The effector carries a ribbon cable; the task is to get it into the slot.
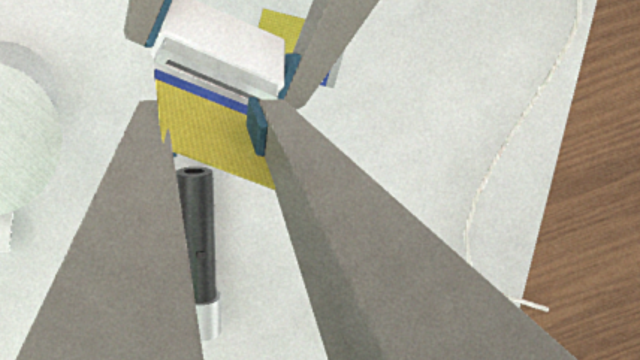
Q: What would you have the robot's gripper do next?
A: Swing the ribbon cable's tail end 10° to the left and 17° further from the camera, pivoting on its tip. Move the ribbon cable 3.5 mm to the right and 1.2 mm further from the camera. Then guide it straight in.
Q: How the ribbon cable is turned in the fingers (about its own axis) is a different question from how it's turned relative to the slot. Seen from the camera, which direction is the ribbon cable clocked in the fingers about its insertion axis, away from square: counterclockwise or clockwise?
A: clockwise
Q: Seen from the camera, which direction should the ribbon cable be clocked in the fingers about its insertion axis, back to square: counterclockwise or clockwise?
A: counterclockwise
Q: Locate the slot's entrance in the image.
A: [214, 82]
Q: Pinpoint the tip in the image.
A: [201, 82]
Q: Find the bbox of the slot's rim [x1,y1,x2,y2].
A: [165, 60, 263, 104]
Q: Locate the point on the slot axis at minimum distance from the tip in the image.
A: [214, 88]
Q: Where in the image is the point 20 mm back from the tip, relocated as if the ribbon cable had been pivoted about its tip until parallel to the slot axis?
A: [192, 138]
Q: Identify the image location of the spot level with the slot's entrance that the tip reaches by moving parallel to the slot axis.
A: [202, 77]
